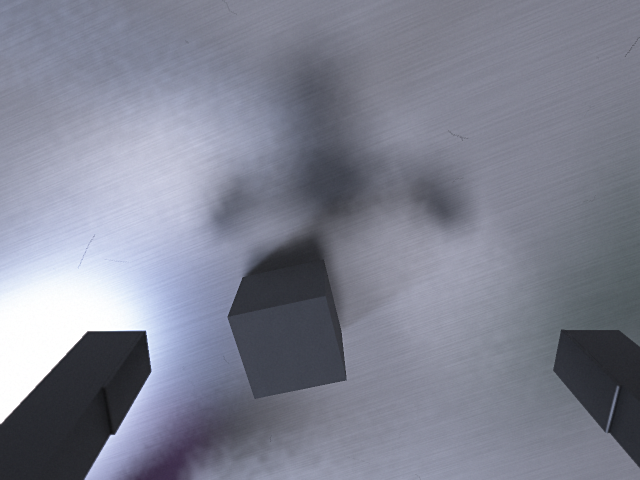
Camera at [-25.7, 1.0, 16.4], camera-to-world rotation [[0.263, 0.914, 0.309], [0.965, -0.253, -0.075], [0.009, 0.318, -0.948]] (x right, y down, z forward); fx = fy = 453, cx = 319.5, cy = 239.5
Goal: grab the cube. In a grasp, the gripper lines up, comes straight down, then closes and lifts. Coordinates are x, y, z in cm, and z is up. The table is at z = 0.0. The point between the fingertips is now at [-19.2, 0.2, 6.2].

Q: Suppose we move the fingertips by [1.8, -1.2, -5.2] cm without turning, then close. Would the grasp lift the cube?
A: Yes.

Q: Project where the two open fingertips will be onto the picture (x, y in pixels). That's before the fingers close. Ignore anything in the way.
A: [185, 323] and [461, 323]
